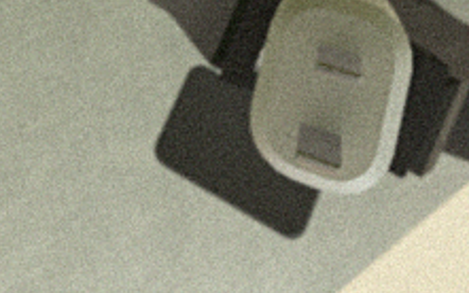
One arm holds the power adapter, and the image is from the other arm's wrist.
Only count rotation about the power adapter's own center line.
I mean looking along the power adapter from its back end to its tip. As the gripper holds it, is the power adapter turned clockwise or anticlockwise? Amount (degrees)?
10° clockwise
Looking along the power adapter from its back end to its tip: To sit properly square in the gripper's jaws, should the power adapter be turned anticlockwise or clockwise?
anticlockwise
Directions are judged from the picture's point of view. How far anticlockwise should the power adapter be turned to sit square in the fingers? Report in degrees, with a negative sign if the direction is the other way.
-10
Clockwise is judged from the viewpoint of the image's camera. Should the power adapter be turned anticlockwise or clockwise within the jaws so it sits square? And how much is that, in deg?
10° clockwise
